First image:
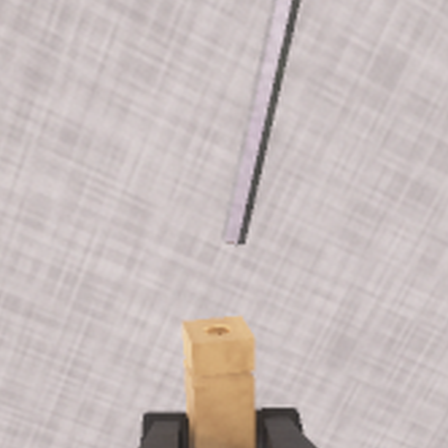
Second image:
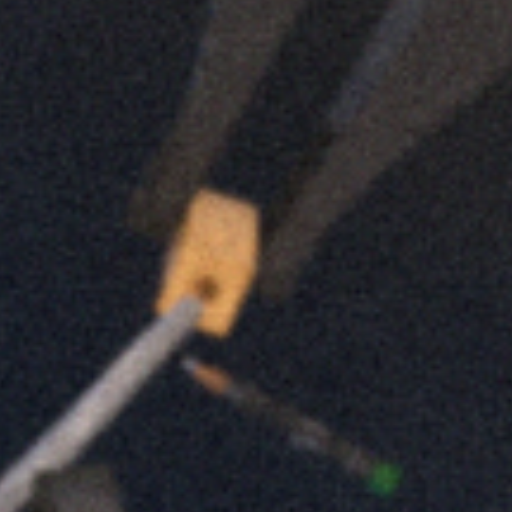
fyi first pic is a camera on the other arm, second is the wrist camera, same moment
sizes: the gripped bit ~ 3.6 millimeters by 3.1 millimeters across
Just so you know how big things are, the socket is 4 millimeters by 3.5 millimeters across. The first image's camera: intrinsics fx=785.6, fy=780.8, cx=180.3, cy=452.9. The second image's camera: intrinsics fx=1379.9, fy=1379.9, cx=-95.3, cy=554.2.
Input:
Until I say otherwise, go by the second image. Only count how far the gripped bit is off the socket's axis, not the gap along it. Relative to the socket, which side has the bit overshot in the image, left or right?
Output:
Left
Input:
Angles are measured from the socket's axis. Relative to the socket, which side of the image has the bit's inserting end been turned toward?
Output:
Right
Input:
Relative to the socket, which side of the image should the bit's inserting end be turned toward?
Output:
Left
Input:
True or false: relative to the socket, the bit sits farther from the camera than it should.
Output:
False
